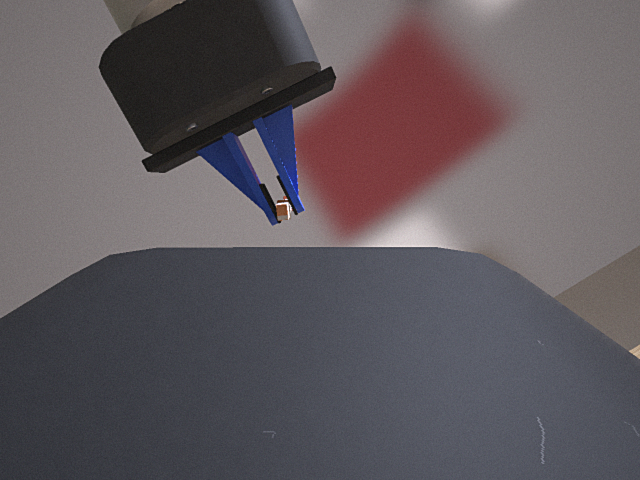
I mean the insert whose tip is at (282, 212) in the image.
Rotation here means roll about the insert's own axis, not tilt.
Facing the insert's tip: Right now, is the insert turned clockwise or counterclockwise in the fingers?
clockwise

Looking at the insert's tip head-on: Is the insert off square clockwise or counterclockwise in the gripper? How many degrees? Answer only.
clockwise, 20°

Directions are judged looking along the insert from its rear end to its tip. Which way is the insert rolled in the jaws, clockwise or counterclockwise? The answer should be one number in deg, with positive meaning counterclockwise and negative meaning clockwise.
20

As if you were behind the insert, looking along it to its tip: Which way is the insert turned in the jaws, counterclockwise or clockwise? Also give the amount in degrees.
counterclockwise, 20°
